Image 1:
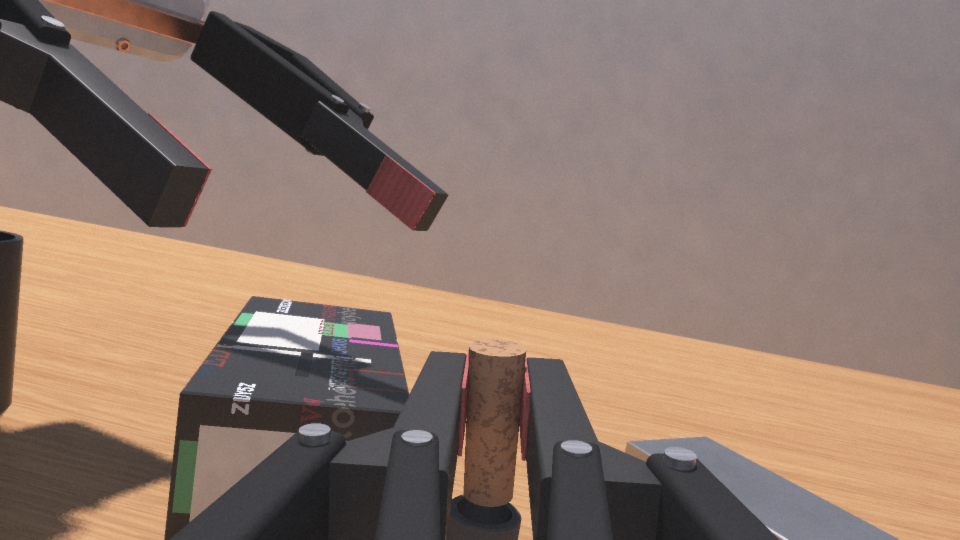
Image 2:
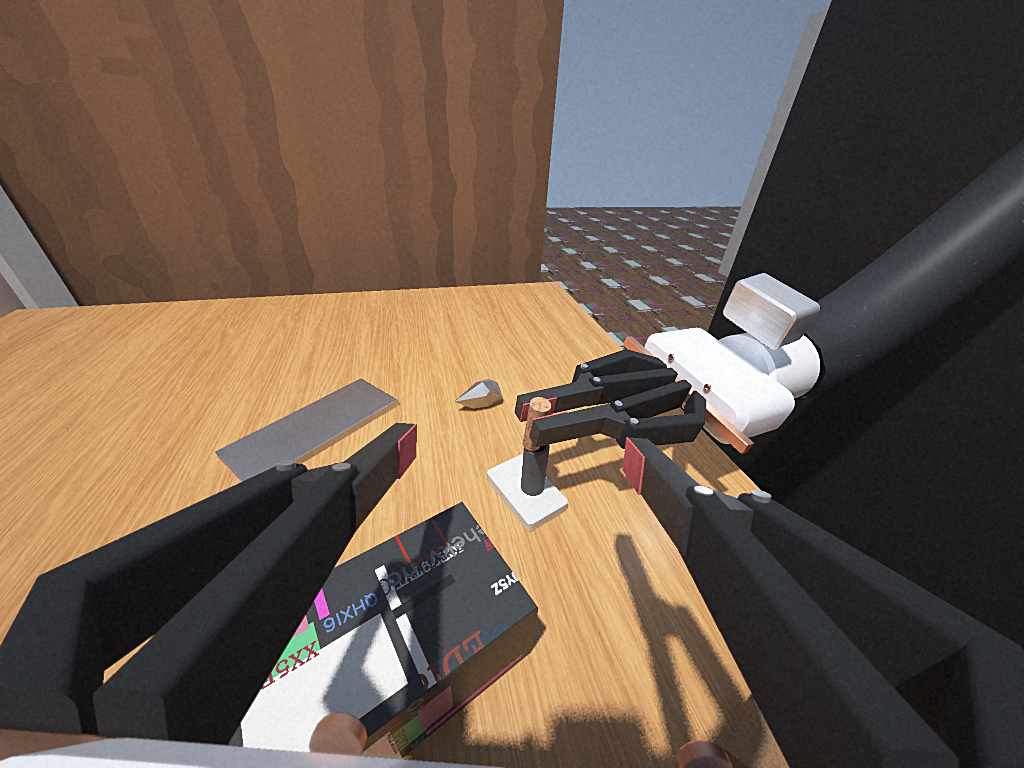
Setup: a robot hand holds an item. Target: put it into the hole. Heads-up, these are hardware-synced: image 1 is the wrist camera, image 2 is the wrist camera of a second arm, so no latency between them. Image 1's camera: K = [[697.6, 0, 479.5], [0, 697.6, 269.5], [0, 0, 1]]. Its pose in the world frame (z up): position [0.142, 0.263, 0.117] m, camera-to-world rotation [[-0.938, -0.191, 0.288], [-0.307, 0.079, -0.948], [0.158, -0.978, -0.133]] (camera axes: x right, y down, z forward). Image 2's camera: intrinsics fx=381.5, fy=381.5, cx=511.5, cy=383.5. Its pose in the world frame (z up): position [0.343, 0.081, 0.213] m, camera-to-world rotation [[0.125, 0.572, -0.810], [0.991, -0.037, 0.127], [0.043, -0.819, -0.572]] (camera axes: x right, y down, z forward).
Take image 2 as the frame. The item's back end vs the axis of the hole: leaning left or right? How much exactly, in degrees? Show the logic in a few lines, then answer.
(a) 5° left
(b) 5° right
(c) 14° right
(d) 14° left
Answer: Tip at (531, 444)
30 mm back along its center line: (539, 408)
If it were straight, that would be at (534, 405)
The difference has a component of 4.9 px right
At about 1.76 px/mm, that's 4.9 / 1.76 = 2.8 mm
Its back end leans asin(2.8 / 30) = 5° that way, so its tip points left
Answer: b
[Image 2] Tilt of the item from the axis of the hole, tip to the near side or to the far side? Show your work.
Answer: If it were straight, the item would be seen about 46° from end-on
It's seen about 43° from end-on
Its back end leans 46 - 43 = 3° to the near side, so its tip points to the far side
Answer: far side
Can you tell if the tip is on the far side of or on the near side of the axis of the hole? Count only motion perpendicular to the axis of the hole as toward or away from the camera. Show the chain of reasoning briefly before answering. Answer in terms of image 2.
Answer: Image 2: tip at (531, 444), hole at (536, 445)
Image 1: tip at (488, 494), hole at (484, 510)
Let g be the gap along the axis, d the offset away from image 2's camera, and s the offset to the right in image 2
s ≈ -3.6 mm
In image 2 it looks 0.2 mm out along the axis: 0.72 g + 0.69 d + 0.01 s = 0.2
In image 1 it looks 3.4 mm out along the axis: 0.9 g - 0.2 d - 0.39 s = 3.4
Solving: g = 1.9 mm, d = -1.6 mm
Answer: near side
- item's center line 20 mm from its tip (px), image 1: (493, 407)
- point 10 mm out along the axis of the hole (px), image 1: (492, 466)
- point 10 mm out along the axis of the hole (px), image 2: (538, 433)
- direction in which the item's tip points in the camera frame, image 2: [-0.13, 0.77, 0.63]
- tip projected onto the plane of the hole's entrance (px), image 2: (531, 446)
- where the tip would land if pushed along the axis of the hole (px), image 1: (486, 502)
